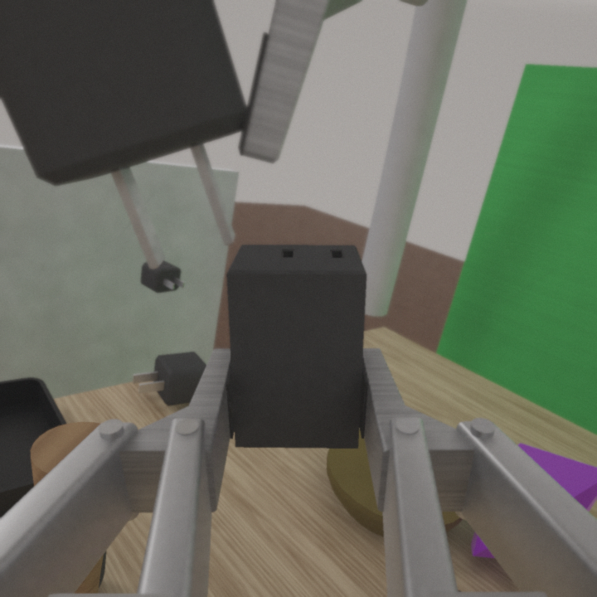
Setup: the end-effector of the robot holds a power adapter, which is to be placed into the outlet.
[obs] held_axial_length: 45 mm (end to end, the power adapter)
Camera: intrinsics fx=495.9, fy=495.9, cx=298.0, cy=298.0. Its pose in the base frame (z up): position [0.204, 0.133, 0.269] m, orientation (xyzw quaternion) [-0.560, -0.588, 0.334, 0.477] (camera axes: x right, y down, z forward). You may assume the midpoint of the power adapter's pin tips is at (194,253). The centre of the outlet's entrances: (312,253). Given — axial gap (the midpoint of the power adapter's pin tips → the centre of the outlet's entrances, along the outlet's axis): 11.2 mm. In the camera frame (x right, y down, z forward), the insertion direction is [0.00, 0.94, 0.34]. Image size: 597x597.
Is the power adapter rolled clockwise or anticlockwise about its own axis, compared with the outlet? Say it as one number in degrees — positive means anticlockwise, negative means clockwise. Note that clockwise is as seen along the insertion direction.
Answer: 6

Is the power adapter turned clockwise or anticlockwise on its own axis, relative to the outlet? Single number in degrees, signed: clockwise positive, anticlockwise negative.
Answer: -6

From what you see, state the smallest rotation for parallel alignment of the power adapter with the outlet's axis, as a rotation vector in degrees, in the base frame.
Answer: [-17, 3, 0]

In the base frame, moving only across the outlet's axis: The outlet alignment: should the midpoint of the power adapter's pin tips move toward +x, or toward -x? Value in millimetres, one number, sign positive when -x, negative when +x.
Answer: 40.6

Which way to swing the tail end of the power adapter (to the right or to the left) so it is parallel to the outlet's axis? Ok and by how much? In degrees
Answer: right, 17°

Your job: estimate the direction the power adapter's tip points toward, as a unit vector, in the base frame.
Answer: [0.05, 0.46, -0.89]

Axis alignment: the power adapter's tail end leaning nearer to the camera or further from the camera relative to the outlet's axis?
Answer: further

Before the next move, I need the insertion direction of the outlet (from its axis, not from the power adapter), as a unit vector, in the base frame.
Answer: [0.00, 0.19, -0.98]

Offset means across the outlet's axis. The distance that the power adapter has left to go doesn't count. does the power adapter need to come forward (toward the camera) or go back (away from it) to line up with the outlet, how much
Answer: back, 41.0 mm

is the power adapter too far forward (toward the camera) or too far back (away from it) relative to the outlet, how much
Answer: too far forward, 41.0 mm
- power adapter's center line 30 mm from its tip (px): (124,65)
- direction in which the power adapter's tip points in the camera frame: [0.29, 0.91, 0.31]
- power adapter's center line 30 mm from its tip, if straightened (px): (180,55)
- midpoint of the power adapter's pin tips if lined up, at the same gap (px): (313,209)
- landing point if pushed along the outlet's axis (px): (199,315)
